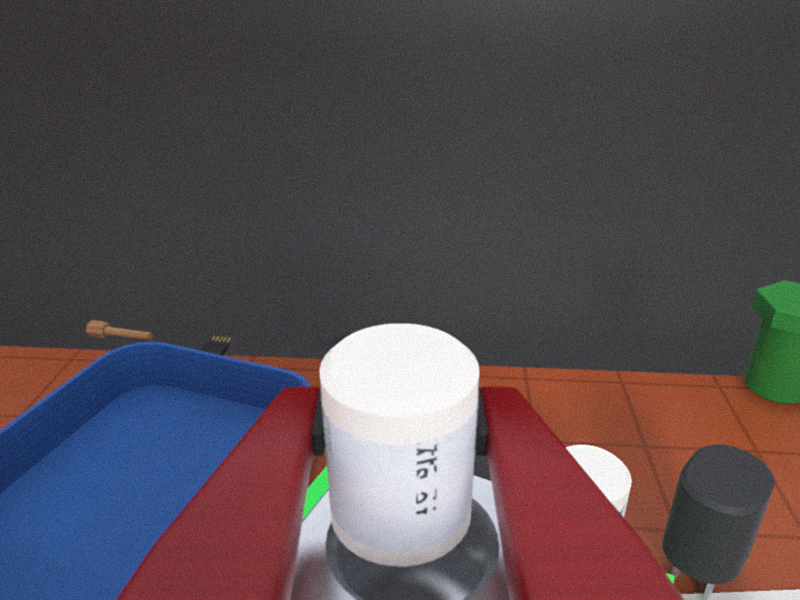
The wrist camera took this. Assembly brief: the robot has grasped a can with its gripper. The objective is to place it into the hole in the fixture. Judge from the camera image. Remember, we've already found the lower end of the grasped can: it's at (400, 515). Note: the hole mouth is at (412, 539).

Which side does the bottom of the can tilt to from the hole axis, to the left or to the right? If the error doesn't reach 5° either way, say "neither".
neither
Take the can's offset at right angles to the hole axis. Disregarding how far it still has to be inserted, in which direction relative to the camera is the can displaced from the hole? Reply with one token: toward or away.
away
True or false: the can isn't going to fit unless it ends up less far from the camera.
True
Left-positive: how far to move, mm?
-2.6 mm
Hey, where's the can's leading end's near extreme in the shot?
(400, 565)
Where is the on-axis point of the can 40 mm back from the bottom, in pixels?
(399, 366)
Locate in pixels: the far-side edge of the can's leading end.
(401, 473)
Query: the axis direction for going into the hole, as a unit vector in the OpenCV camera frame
[0.00, 0.88, 0.48]
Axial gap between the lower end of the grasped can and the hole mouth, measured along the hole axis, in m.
0.0013 m
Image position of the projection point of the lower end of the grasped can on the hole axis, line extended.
(412, 534)
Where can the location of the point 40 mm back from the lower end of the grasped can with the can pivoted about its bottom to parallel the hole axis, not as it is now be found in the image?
(401, 368)
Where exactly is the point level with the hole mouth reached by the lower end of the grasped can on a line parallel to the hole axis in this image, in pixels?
(400, 519)
